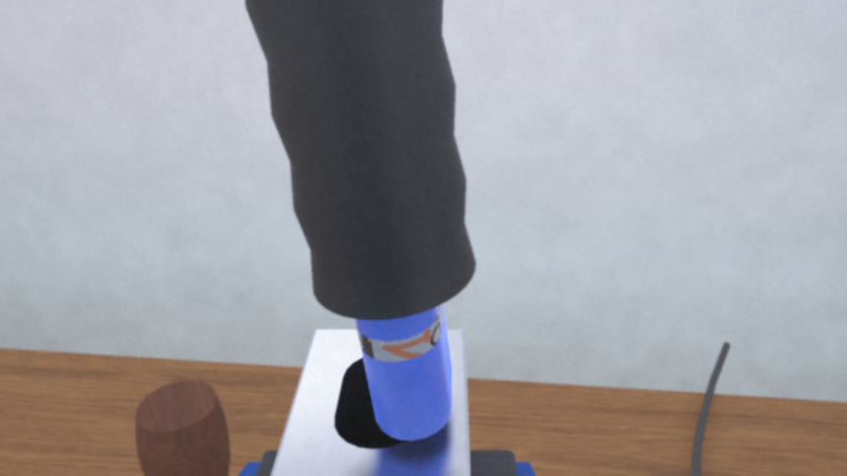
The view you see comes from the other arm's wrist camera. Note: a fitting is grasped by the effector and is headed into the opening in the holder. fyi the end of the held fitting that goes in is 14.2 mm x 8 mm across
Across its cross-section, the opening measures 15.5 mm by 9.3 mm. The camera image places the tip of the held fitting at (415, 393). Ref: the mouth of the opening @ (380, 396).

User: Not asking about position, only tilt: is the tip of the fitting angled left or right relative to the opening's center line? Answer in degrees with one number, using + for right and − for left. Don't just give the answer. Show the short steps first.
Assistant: Tip at (415, 393)
30 mm back along its center line: (370, 135)
If it were straight, that would be at (409, 132)
The difference has a component of 38.5 px left
At about 11.12 px/mm, that's 38.5 / 11.12 = 3.5 mm
Its back end leans asin(3.5 / 30) = 7° that way, so its tip points right
=> 7
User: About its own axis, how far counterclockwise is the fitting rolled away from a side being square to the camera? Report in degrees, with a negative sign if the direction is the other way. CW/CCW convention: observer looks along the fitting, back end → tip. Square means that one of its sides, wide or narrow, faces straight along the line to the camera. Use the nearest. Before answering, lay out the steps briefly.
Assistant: Across its tip, its midline runs from (381, 396) to (450, 390)
Square to the camera, that would run from (381, 400) to (450, 386)
So it's rolled about 9° clockwise
=> -9
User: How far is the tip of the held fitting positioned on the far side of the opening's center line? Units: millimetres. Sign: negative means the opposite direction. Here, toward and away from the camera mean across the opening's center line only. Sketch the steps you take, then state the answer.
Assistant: Tip at (415, 393), opening at (380, 396)
Gap along the axis ≈ 1.4 mm
Pushed straight in, it lands at (416, 403)
Its miss has a component of 9.5 px closer to the camera
Scale that way ≈ 6.24 px/mm
Offset = 9.5 / 6.24 = 1.5 mm
=> -1.5
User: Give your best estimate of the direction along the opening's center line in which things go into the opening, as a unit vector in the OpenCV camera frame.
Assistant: [0.00, 0.91, 0.42]
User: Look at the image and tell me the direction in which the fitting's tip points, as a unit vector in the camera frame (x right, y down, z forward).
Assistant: [0.12, 0.90, 0.42]
